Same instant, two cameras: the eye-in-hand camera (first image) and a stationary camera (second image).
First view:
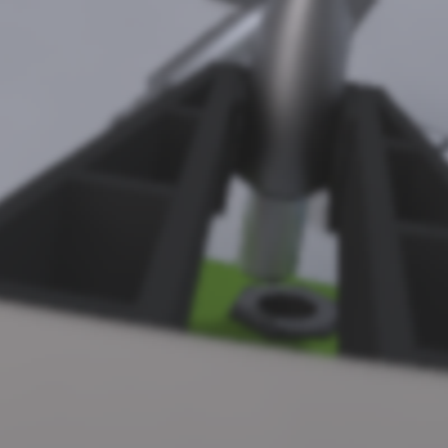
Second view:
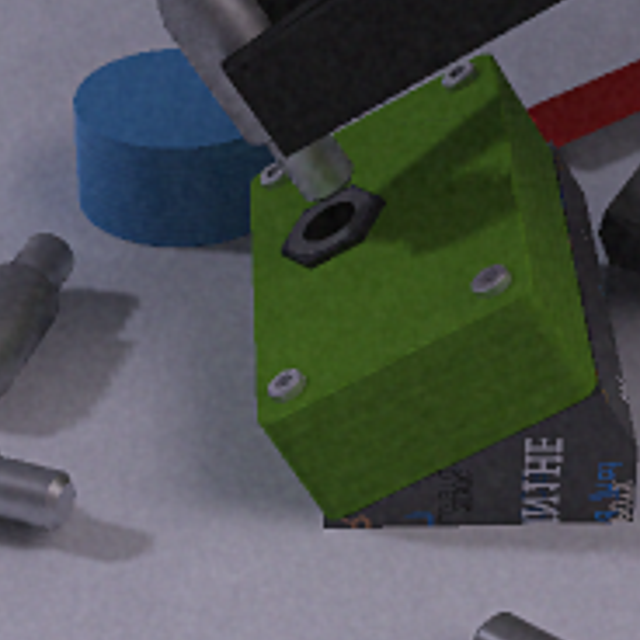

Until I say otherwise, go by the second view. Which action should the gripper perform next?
Swing the held connector's rear end 2.2° towards the camera, pivoting on its tip. Shift the held connector 3.3 mm left and 3.8 mm away from the camera. Then guide it straight in.
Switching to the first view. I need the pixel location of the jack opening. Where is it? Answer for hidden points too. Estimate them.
(287, 306)
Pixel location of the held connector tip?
(265, 274)
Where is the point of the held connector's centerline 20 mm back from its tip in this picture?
(287, 138)
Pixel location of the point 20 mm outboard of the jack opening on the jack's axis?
(304, 176)
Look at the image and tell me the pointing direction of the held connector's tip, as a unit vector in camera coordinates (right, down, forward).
[-0.16, 0.96, 0.21]
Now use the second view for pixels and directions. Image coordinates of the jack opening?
(329, 221)
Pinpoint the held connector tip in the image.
(333, 187)
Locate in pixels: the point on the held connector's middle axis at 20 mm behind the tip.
(259, 83)
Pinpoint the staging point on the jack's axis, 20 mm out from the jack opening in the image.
(260, 119)
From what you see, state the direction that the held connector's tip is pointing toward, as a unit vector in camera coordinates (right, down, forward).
[0.56, 0.68, 0.47]
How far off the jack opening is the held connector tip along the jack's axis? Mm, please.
6.2 mm
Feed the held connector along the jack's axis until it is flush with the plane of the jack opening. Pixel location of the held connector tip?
(354, 218)
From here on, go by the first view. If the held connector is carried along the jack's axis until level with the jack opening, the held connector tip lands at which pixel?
(260, 313)
